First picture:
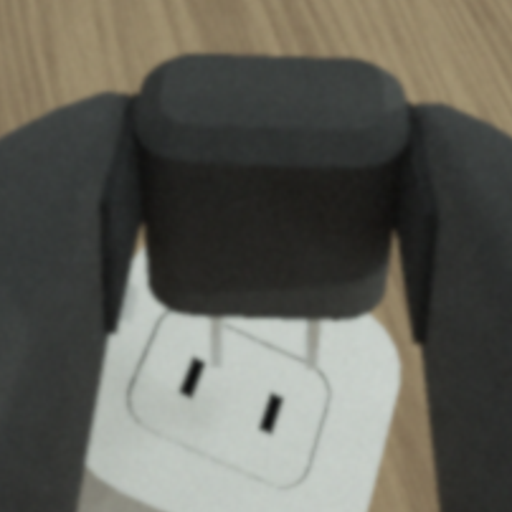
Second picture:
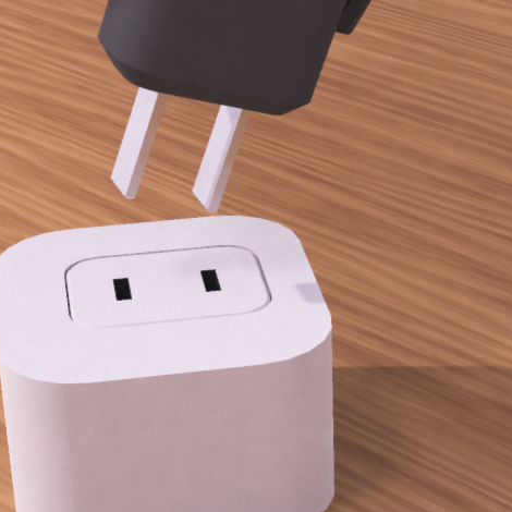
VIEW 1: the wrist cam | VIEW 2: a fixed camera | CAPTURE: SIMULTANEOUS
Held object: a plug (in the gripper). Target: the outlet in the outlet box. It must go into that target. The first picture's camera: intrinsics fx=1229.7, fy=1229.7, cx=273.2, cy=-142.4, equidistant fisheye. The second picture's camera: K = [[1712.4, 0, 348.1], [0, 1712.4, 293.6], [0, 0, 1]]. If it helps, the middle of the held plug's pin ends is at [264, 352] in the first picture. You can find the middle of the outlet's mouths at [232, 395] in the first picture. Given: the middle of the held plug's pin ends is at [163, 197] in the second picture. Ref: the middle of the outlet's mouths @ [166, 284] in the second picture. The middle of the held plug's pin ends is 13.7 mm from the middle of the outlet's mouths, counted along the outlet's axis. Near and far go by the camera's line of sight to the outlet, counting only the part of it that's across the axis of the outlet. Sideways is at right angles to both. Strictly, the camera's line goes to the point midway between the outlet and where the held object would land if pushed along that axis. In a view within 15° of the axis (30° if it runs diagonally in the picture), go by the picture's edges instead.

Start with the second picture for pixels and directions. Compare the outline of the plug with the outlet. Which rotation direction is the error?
Counterclockwise
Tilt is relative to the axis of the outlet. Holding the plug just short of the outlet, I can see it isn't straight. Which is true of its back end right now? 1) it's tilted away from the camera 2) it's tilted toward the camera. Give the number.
1
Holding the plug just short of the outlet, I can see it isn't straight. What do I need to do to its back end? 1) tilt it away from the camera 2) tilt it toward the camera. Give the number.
2
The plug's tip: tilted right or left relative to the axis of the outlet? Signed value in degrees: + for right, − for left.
-21
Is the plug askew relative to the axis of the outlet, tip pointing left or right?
left
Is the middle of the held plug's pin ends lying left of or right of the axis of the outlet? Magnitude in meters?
right, 0.0003 m
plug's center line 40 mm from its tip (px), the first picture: [271, 152]
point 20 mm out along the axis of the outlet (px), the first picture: [284, 330]
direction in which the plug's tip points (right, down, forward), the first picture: [-0.02, 0.84, 0.54]
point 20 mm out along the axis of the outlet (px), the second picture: [158, 155]
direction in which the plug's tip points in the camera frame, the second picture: [-0.33, 0.88, 0.34]
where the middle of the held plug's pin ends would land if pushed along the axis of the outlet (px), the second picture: [169, 284]
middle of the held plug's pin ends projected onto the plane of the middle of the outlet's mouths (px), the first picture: [229, 395]
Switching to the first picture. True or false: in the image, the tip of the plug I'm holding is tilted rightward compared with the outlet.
True
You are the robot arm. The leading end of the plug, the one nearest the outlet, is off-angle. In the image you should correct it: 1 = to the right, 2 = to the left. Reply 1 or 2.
2
